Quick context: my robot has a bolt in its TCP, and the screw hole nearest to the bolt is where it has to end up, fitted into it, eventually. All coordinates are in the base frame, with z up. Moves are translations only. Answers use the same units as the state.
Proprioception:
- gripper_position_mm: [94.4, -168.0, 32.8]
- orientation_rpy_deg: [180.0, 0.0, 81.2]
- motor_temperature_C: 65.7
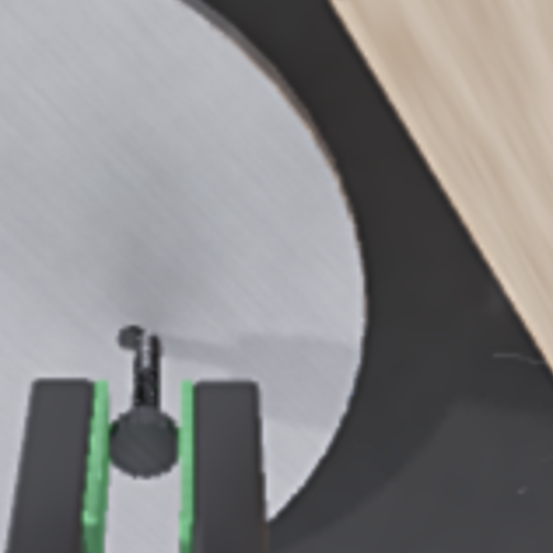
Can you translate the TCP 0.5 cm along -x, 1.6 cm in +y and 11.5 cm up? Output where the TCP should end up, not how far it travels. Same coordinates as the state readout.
[89.4, -152.0, 147.8]
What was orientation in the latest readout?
[180.0, 0.0, 81.2]
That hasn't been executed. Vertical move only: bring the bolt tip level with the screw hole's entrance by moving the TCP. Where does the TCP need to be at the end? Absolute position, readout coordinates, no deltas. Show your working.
Now at [94.4, -168.0, 32.8]
Move by [0.0, 0.0, -0.2]
x: 94.4 + 0.0 = 94.4
y: -168.0 + 0.0 = -168.0
z: 32.8 - 0.2 = 32.6
Answer: [94.4, -168.0, 32.6]
